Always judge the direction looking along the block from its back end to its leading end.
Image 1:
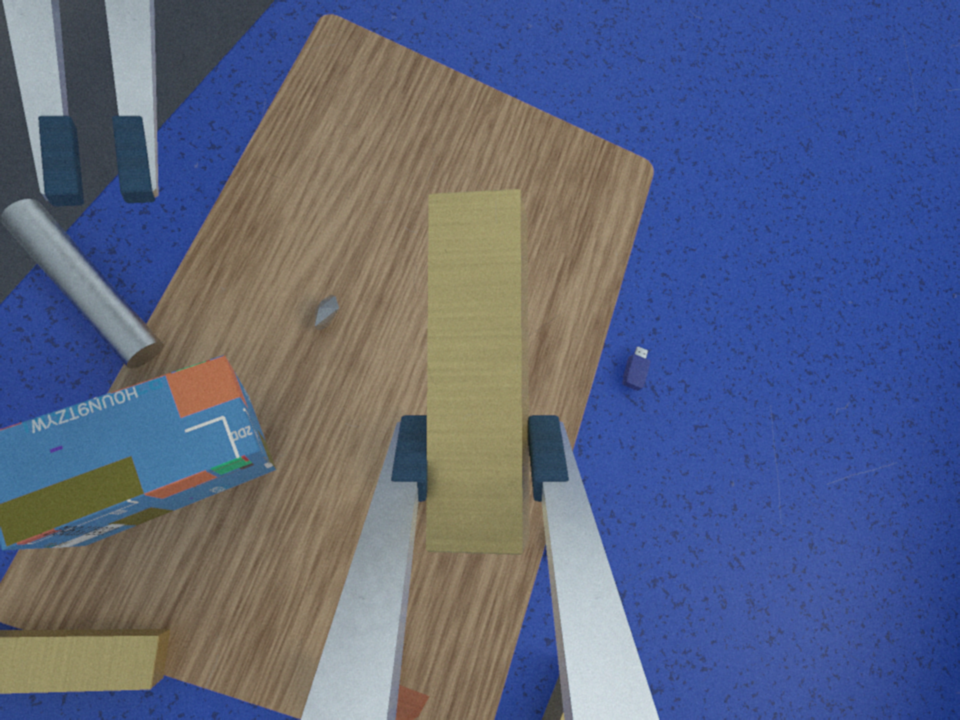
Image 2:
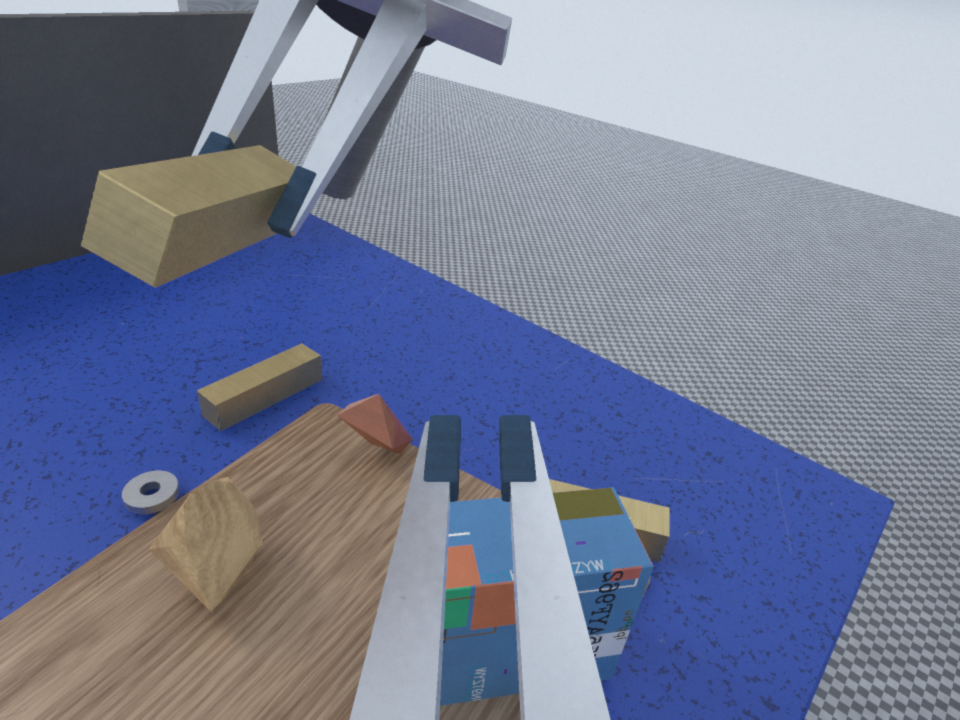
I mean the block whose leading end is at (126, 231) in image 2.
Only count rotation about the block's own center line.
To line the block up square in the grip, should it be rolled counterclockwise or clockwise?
Clockwise
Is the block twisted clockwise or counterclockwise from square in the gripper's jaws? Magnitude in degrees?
Counterclockwise, 9°
